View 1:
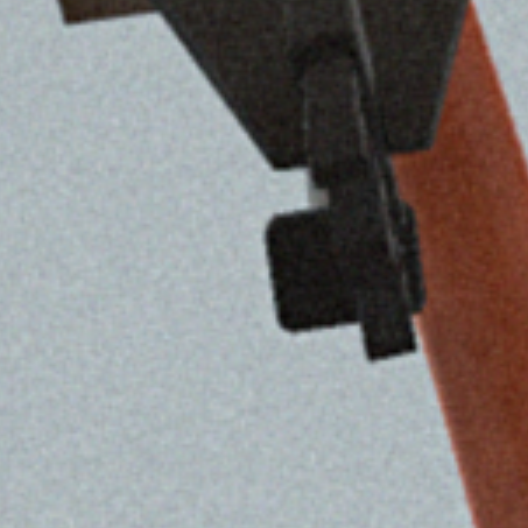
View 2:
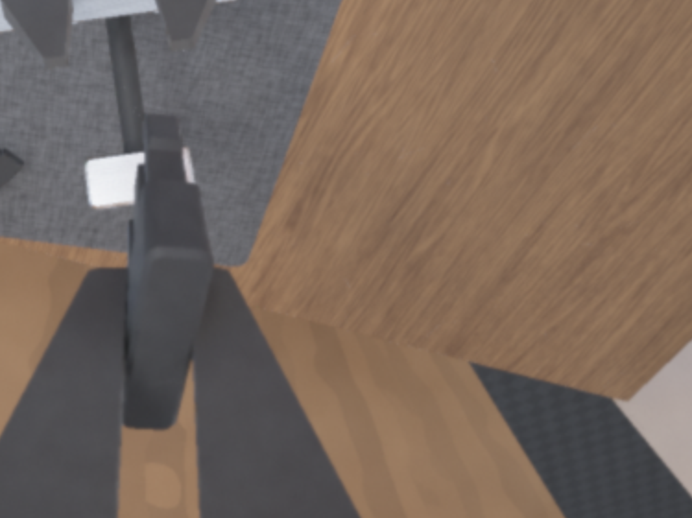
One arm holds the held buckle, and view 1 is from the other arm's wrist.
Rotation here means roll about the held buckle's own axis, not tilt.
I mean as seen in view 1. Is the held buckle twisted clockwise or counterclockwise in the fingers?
counterclockwise

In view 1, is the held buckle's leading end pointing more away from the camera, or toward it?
toward

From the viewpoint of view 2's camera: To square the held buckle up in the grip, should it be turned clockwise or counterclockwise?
counterclockwise

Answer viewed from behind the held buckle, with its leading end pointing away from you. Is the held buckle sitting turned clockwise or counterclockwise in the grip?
clockwise
